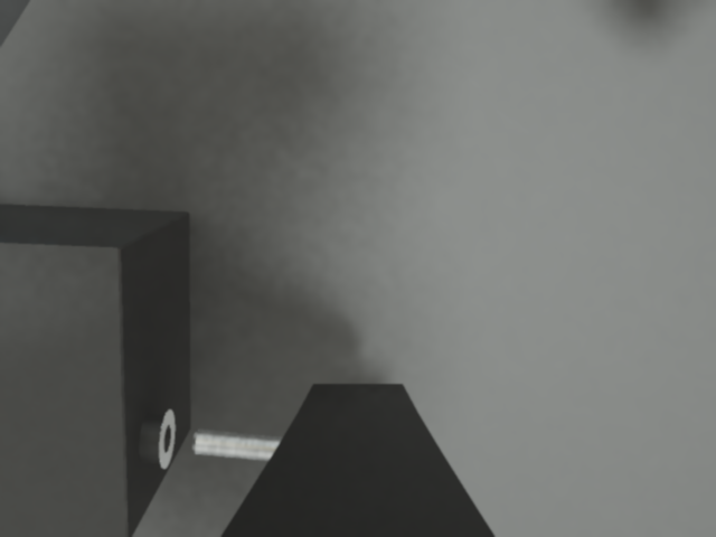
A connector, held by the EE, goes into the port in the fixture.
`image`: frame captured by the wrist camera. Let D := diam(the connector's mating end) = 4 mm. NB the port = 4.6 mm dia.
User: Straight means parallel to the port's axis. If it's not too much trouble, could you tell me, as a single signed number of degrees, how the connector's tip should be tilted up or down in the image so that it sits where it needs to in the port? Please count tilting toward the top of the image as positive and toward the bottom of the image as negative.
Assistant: -3.4°
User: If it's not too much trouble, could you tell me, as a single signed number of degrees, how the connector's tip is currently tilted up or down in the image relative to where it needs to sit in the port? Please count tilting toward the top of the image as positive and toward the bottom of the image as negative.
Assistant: +3.4°
